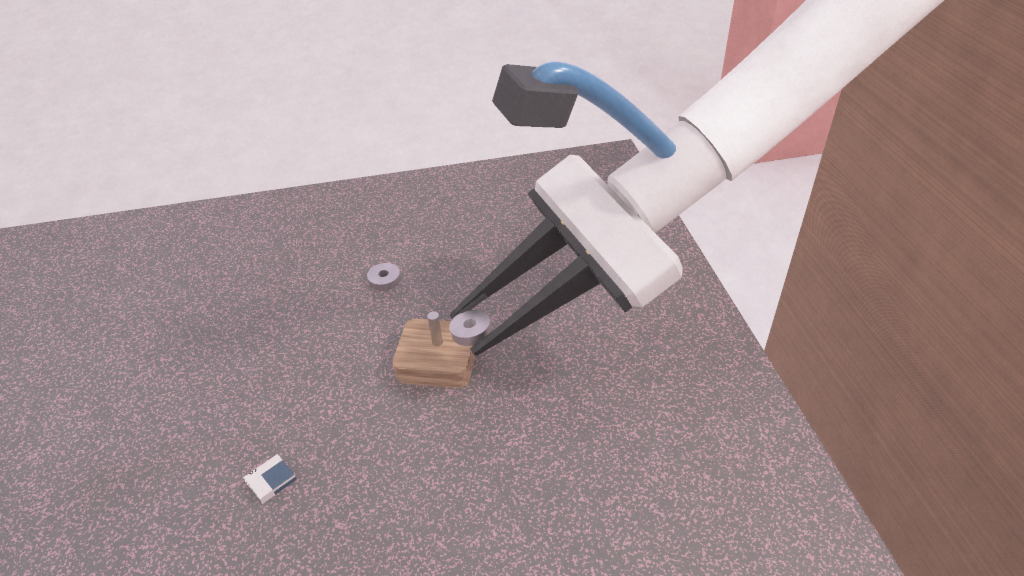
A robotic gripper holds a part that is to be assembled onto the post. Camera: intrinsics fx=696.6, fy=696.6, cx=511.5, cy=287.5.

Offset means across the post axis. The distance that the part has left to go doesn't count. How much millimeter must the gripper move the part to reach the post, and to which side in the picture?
26.3 mm to the left
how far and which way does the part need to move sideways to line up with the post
26.3 mm left
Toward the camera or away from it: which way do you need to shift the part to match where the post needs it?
Away
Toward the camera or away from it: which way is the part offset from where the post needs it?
Toward
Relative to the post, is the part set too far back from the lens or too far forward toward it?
Too far forward toward the lens, 34.4 mm.
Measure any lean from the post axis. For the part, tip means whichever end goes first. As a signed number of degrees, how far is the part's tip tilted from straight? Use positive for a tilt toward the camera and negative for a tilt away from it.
+6°
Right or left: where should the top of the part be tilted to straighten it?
right
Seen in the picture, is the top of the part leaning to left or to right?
left
